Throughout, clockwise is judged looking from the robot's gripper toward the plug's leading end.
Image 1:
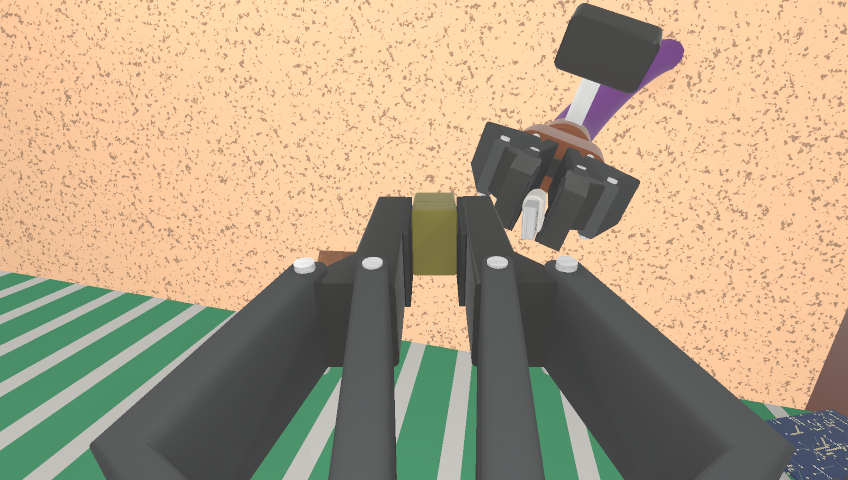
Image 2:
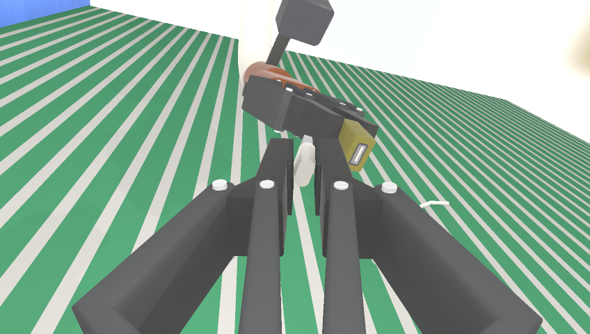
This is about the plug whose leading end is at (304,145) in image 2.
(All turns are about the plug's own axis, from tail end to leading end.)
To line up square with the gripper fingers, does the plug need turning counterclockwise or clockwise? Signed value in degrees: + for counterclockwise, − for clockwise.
18
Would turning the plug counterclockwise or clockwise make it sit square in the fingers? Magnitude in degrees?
counterclockwise, 18°
